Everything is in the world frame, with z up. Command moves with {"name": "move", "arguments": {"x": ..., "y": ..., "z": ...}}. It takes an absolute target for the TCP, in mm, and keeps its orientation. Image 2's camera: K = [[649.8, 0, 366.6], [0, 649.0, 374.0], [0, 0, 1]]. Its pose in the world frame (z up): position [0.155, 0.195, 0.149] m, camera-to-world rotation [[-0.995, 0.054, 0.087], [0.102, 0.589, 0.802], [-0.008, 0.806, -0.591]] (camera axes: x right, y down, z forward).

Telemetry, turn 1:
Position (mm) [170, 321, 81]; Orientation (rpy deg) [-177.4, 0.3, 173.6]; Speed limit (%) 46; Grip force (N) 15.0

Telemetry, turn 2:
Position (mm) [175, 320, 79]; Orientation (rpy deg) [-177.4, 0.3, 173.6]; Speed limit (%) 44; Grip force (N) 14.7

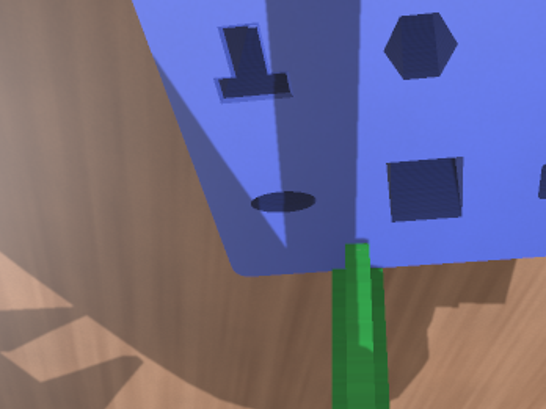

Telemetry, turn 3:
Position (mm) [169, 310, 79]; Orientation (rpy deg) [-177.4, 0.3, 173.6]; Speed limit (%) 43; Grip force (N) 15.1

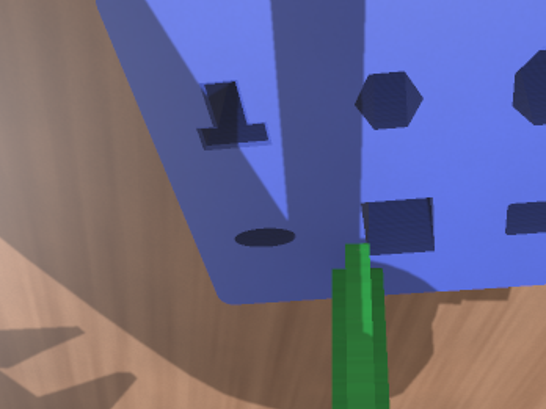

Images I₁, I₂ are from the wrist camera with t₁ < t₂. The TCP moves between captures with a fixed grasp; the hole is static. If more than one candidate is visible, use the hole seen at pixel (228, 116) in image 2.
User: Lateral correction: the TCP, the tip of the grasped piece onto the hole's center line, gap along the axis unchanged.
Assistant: {"name": "move", "arguments": {"x": 190, "y": 270, "z": 79}}

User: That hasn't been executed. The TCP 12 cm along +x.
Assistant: {"name": "move", "arguments": {"x": 289, "y": 310, "z": 79}}
